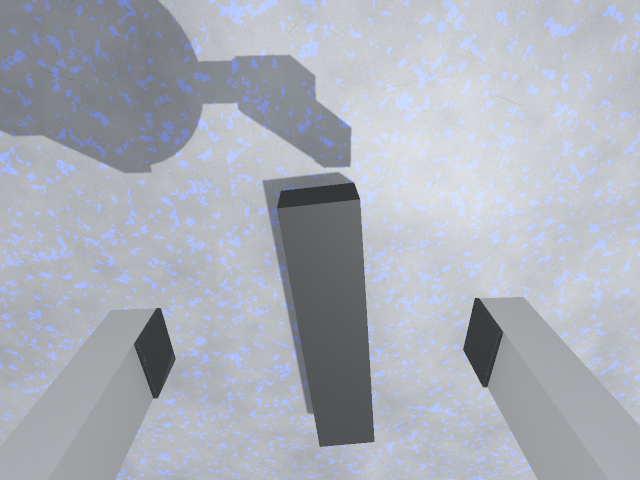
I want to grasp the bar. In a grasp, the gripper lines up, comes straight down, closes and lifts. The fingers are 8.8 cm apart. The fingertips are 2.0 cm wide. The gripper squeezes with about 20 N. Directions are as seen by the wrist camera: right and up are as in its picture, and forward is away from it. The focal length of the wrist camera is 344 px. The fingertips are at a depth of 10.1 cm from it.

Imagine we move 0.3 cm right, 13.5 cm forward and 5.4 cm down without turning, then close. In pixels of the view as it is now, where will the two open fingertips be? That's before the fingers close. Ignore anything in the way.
[260, 358] and [388, 354]

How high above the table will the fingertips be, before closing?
1.6 cm

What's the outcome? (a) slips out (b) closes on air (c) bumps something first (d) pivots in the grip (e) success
e

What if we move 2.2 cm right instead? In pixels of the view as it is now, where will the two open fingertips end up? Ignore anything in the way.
[244, 334] and [542, 324]

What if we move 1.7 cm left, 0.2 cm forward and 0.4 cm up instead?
[114, 317] and [407, 308]
